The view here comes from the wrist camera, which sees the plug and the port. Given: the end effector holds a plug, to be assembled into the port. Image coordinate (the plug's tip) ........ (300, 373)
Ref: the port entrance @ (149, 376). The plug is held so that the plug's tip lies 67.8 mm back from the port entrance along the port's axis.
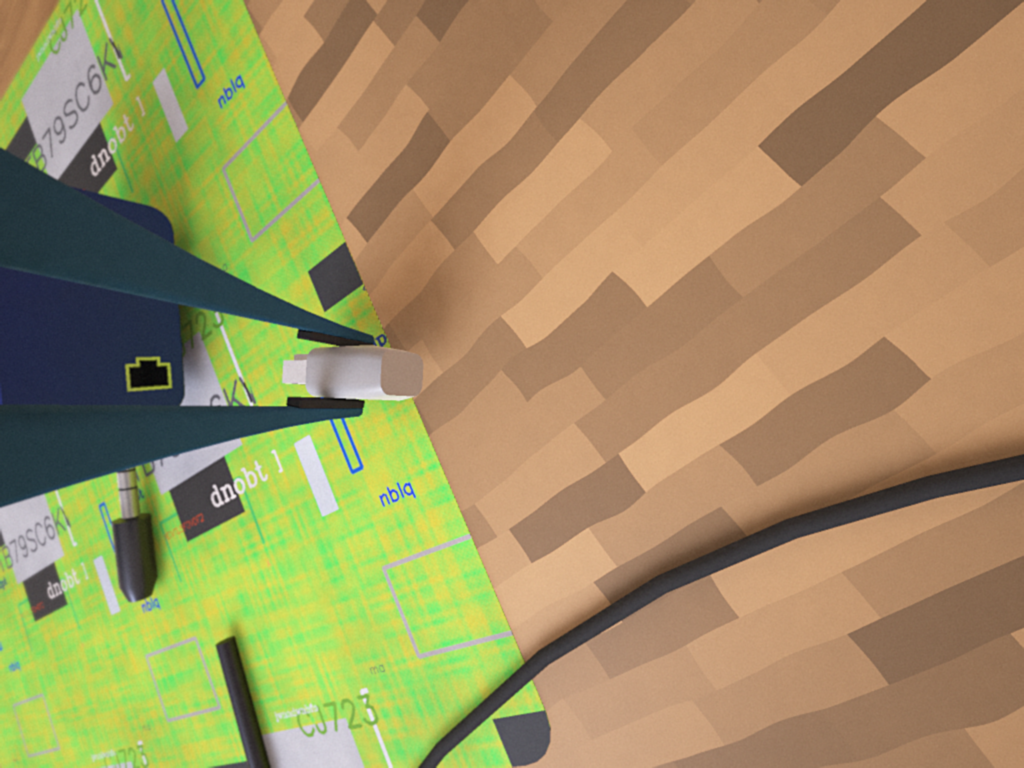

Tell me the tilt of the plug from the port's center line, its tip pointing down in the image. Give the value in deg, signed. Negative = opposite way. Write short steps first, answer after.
Tip at (300, 373)
30 mm back along its center line: (370, 373)
If it were straight, that would be at (378, 373)
The difference has a component of 0.5 px down in the image
At about 3.64 px/mm, that's 0.5 / 3.64 = 0.1 mm
Its rear end leans asin(0.1 / 30) = 0° that way
So: 0

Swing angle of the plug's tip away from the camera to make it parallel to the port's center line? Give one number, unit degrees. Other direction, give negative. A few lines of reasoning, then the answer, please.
If it were straight, the plug would be seen about 42° from end-on
It's seen about 35° from end-on
Its rear end leans 42 - 35 = 7° towards the camera, so its tip points away from the camera
So: -7

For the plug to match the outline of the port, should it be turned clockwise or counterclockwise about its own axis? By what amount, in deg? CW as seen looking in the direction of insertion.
7 deg counterclockwise

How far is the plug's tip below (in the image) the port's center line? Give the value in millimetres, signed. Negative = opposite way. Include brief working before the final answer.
Tip at (300, 373), port at (149, 376)
Gap along the axis ≈ 67.8 mm
Pushed straight in, it lands at (163, 373)
Its miss has a component of 3.3 px up in the image
Scale that way ≈ 2.8 px/mm
Offset = 3.3 / 2.8 = 1.2 mm
So: -1.2

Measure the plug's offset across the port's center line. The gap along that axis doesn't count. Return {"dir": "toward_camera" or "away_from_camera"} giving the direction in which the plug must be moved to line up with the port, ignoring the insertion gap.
{"dir": "toward_camera"}

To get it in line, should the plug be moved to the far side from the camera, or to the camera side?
To the camera side, 4.5 mm.

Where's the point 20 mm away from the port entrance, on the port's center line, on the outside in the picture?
(185, 376)
